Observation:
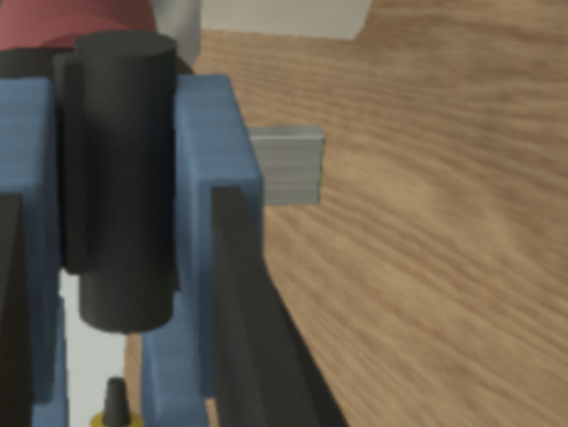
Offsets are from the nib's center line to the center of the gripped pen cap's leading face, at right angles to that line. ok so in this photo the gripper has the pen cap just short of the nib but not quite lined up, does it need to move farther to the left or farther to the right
farther to the left

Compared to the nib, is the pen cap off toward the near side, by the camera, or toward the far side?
Toward the near side, 1.5 mm.
